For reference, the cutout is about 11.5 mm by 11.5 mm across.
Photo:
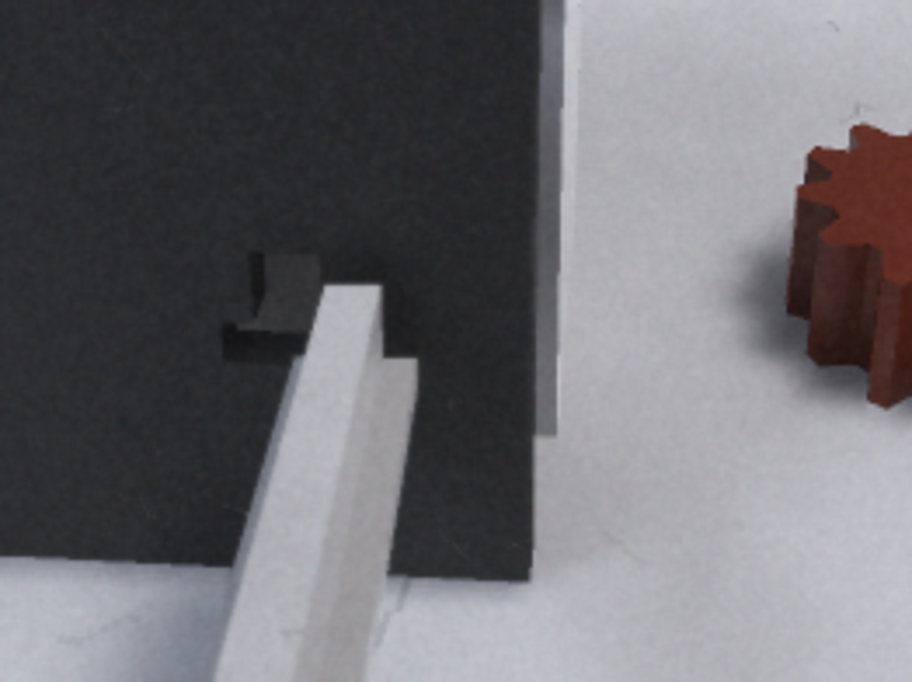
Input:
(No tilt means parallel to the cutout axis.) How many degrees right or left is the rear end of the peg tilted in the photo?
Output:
2° right.
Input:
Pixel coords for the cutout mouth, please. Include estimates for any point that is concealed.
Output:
[287, 310]
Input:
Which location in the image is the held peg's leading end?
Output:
[355, 336]
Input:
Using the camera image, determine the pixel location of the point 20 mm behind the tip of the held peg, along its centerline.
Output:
[307, 536]
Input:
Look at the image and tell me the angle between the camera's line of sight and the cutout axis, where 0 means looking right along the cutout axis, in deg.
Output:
41
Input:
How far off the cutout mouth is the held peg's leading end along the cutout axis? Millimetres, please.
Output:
2.6 mm
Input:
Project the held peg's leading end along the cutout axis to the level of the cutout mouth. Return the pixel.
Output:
[361, 315]
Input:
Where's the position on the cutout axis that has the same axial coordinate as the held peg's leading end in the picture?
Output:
[279, 331]
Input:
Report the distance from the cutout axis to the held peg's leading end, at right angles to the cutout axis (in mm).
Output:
6.2
